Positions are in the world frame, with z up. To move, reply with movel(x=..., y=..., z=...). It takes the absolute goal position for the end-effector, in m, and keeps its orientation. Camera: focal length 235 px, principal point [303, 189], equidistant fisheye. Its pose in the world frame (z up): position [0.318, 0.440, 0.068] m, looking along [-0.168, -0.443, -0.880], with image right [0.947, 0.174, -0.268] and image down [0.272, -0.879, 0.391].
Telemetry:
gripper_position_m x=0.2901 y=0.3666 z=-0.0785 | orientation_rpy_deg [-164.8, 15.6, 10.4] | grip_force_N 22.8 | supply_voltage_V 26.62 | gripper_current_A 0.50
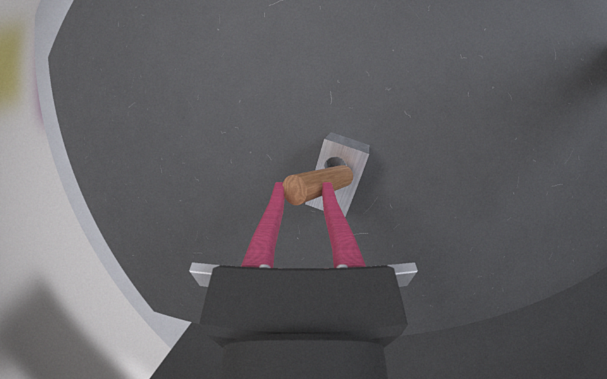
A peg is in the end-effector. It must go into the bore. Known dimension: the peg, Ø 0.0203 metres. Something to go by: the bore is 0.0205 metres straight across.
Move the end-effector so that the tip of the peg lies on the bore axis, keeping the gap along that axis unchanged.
movel(x=0.2809, y=0.3705, z=-0.0785)
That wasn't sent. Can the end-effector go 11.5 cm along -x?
movel(x=0.1751, y=0.3666, z=-0.0785)
